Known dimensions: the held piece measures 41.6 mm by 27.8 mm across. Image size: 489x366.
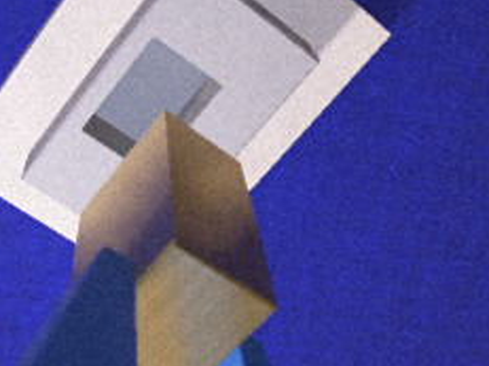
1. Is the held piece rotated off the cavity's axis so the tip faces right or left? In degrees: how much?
left, 0.1 degrees
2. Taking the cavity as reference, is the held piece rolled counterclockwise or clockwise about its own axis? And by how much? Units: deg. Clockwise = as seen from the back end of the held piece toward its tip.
0.0 degrees
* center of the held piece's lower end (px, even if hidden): (159, 187)
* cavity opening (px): (151, 108)
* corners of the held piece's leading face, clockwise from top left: (165, 111), (237, 162), (153, 256), (83, 211)
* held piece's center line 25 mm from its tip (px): (161, 230)
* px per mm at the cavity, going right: 2.7
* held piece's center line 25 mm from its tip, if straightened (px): (160, 230)
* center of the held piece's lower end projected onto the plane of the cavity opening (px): (155, 108)
